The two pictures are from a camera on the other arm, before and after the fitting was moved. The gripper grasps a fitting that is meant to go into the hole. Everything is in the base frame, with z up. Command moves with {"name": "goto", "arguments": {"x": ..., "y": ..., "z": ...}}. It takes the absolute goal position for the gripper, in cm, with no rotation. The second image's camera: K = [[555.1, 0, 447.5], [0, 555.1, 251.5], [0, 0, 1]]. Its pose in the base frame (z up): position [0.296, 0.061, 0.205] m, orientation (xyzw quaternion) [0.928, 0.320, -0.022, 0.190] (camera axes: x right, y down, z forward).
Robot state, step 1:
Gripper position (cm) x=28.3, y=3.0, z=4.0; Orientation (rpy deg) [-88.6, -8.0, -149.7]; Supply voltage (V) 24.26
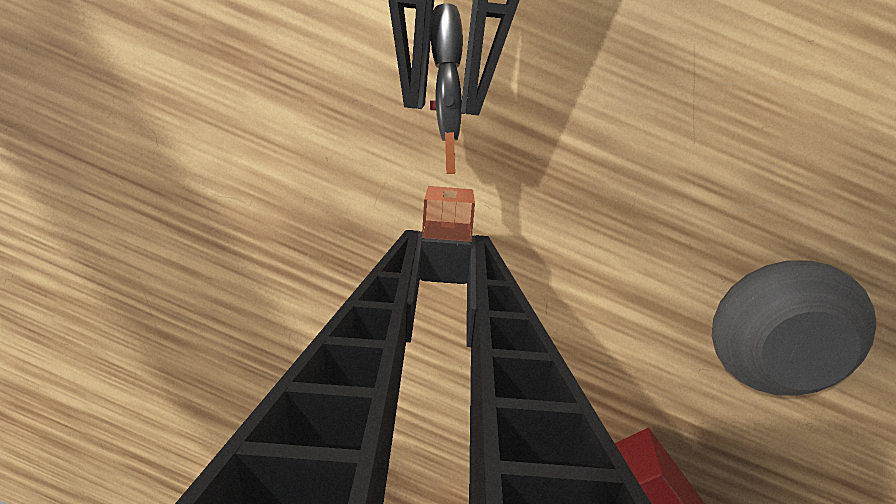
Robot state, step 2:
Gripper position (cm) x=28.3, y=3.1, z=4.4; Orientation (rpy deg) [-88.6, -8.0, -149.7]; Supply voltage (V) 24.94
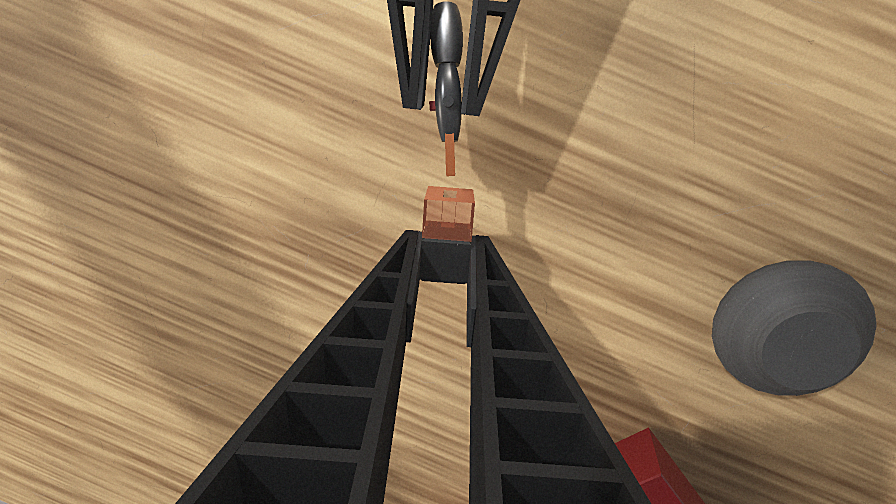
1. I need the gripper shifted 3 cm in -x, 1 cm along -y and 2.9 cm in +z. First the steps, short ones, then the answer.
Now at x=28.3, y=3.1, z=4.4
Move by x=-3.0, y=-1.0, z=2.9
x: 28.3 - 3.0 = 25.3
y: 3.1 - 1.0 = 2.1
z: 4.4 + 2.9 = 7.3
=> {"name": "goto", "arguments": {"x": 25.3, "y": 2.1, "z": 7.3}}
